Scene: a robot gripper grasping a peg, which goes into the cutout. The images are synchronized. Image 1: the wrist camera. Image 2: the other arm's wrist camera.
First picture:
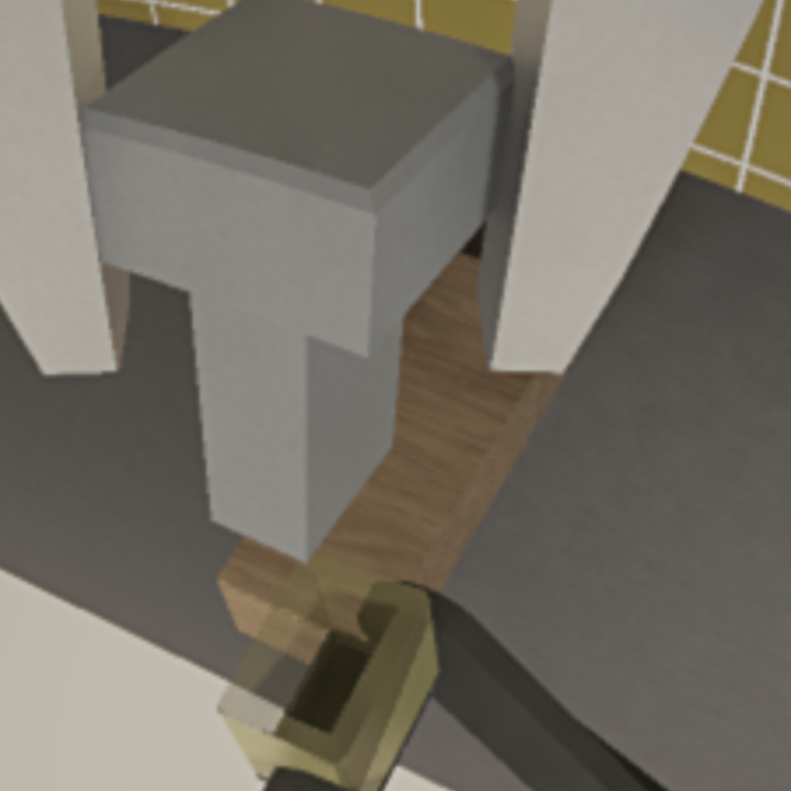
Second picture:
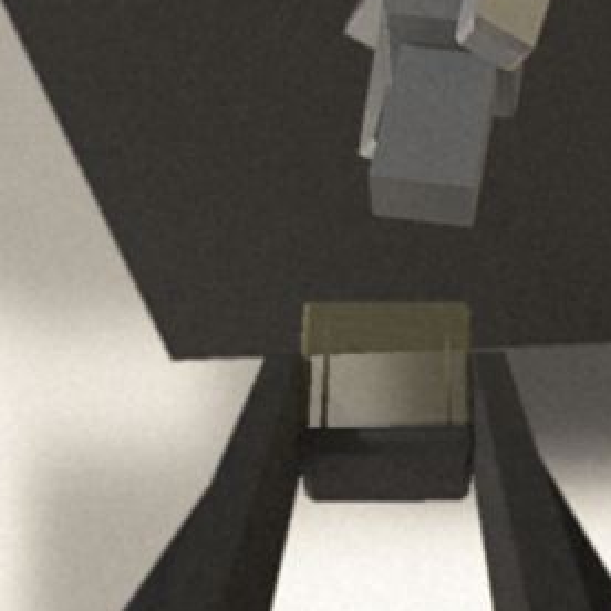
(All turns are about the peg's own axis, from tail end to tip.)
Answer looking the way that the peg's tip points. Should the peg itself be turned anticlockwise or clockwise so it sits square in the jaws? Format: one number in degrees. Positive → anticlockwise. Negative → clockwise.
30

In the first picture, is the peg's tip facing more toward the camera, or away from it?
away

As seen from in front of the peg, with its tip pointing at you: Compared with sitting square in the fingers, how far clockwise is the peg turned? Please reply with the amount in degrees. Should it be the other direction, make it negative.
-30

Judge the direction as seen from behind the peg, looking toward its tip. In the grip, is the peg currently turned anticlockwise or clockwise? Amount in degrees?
30° clockwise
